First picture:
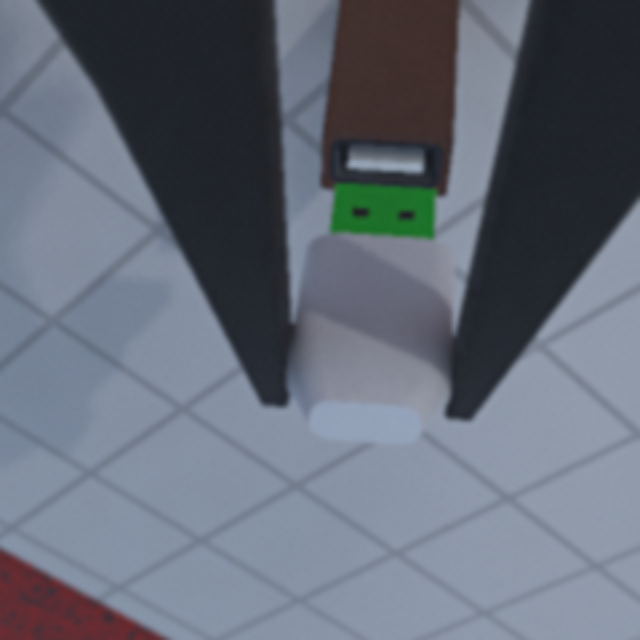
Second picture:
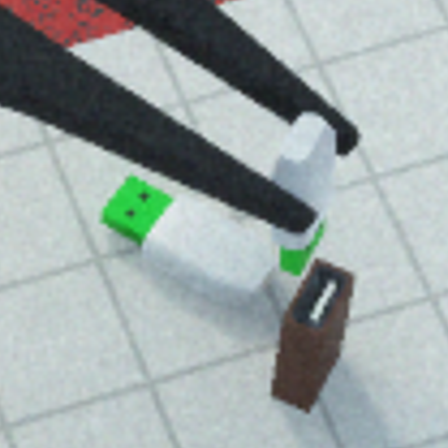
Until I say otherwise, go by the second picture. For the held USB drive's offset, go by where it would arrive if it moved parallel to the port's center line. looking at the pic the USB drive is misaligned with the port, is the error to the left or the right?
to the left
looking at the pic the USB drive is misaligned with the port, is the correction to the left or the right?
to the right
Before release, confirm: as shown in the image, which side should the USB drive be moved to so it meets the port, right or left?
Right
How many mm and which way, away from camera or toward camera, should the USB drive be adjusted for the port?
1.7 mm toward the camera.
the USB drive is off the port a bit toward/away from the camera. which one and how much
away, 1.7 mm
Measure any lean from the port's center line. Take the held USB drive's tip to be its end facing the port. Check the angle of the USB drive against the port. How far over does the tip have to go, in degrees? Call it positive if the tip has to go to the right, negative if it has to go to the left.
-5°
